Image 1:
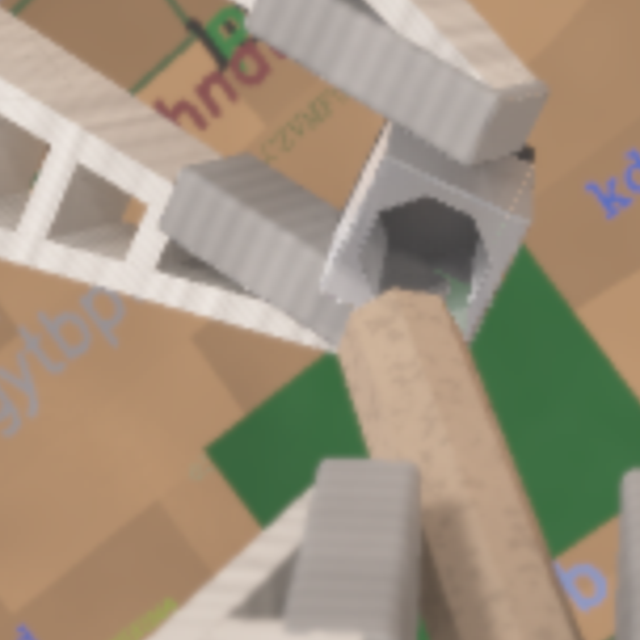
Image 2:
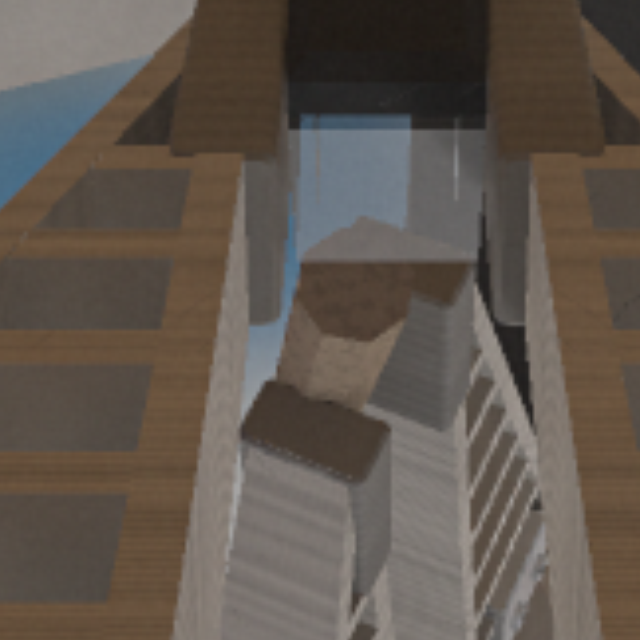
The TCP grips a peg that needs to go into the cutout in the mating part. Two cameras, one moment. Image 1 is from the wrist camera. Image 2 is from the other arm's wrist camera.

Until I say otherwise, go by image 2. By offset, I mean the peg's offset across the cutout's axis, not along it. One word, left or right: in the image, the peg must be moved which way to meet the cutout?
right

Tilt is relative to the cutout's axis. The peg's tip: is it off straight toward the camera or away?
Toward, by 20°.

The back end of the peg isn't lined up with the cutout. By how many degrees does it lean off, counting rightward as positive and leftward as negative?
-5°

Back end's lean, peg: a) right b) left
b
